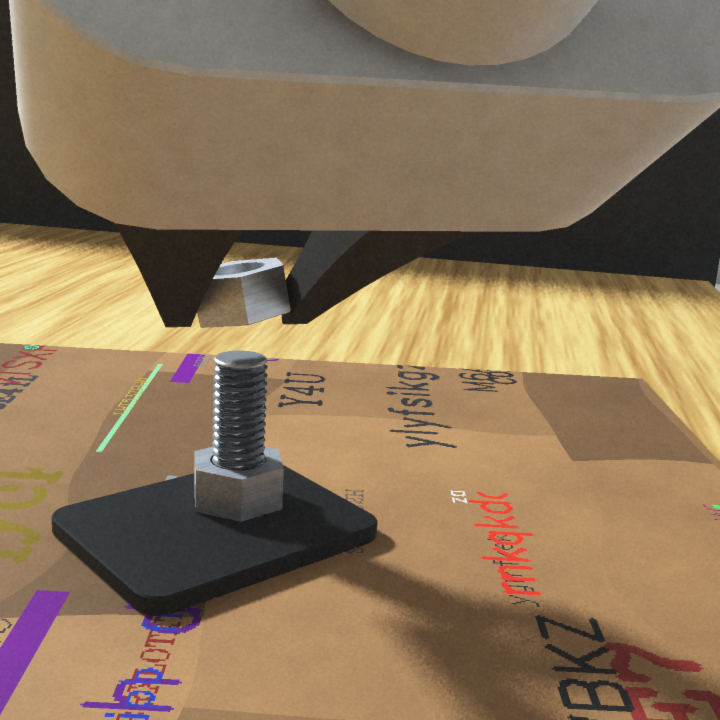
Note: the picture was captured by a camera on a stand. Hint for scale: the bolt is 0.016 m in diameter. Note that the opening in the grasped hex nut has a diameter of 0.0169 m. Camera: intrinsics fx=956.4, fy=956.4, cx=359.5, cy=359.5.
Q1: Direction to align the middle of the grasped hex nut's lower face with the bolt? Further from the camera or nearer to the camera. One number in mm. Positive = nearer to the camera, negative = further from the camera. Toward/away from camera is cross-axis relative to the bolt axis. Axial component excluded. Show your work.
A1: Leading end at (243, 314), bolt at (240, 357)
Gap along the axis ≈ 12.6 mm
Pushed straight on, it lands at (242, 356)
Its miss has a component of 0.6 px further from the camera
Scale that way ≈ 0.98 px/mm
Offset = 0.6 / 0.98 = 0.6 mm
Final answer: 0.6
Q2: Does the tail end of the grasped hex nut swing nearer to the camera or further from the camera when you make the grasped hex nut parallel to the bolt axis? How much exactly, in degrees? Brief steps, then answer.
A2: If it were straight, the grasped hex nut would be seen about 76° from end-on
It's seen about 78° from end-on
Its tail end leans 78 - 76 = 2° further from the camera, so its leading end points nearer to the camera
Final answer: nearer, 2 degrees
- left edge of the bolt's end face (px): (215, 356)
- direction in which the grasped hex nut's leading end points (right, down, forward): [0.13, 0.95, 0.27]
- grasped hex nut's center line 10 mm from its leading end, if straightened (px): (244, 280)
